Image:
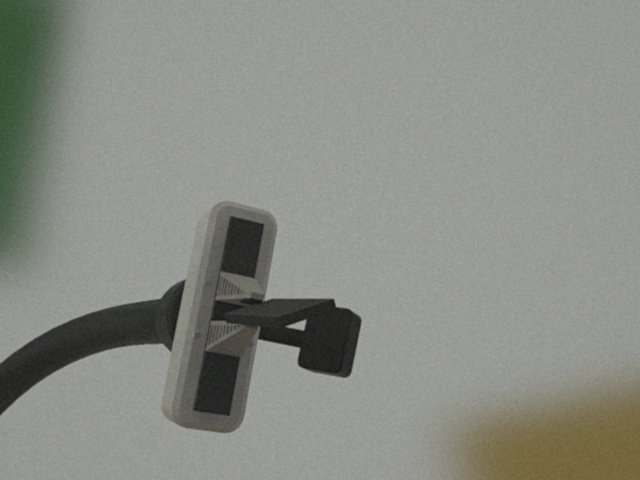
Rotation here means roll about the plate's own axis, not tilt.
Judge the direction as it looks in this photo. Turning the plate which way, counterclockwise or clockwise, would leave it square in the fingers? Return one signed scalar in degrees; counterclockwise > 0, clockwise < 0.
-28
